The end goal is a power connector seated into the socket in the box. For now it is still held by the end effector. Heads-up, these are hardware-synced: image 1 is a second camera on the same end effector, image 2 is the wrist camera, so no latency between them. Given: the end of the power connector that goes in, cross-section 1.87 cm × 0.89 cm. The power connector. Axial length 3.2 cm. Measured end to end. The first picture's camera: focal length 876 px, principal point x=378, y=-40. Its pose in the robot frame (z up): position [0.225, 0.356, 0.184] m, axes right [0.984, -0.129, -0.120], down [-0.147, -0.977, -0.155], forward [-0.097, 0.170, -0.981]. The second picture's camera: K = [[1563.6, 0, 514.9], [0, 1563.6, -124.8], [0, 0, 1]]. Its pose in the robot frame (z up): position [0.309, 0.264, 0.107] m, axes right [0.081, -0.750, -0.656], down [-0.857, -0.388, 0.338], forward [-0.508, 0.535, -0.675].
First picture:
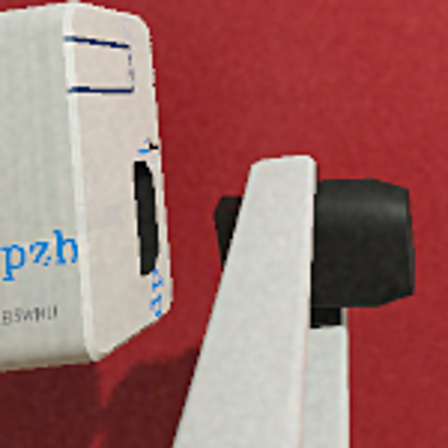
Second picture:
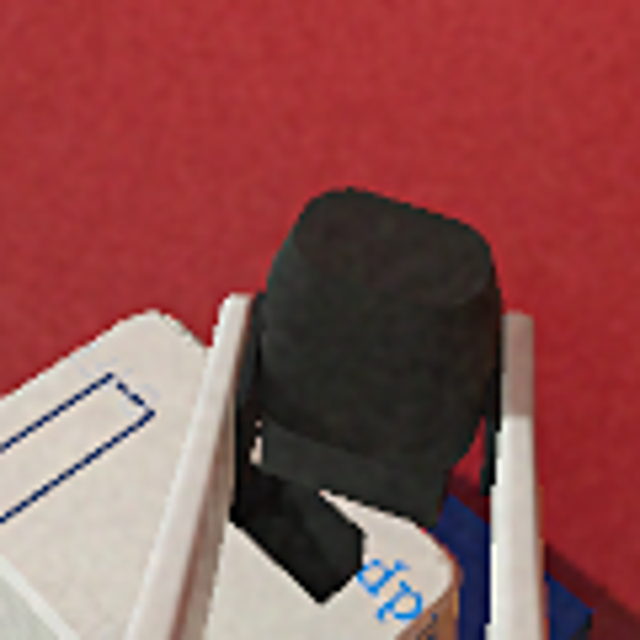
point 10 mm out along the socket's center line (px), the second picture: x=293, y=458
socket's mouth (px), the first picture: x=146, y=216

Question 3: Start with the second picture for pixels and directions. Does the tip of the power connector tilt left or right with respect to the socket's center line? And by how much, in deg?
left, 3.5°

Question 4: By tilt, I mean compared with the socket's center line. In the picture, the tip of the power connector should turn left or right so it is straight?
right

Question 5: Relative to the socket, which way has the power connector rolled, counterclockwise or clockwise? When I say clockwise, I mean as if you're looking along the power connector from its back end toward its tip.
counterclockwise

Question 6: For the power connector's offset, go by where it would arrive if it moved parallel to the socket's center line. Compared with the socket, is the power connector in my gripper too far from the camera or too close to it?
It's too close to the camera.
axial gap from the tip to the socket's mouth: 13 mm
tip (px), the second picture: x=360, y=464
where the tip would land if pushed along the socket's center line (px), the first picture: x=156, y=254
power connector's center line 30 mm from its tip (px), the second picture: x=391, y=259
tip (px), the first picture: x=227, y=246
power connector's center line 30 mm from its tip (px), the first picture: x=399, y=241
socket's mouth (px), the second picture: x=292, y=521
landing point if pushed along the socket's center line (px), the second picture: x=356, y=545
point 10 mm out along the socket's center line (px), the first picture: x=202, y=209

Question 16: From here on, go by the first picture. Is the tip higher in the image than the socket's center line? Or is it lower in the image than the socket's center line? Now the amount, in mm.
lower, 7 mm

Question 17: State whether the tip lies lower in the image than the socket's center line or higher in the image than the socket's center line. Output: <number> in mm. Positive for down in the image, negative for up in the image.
7
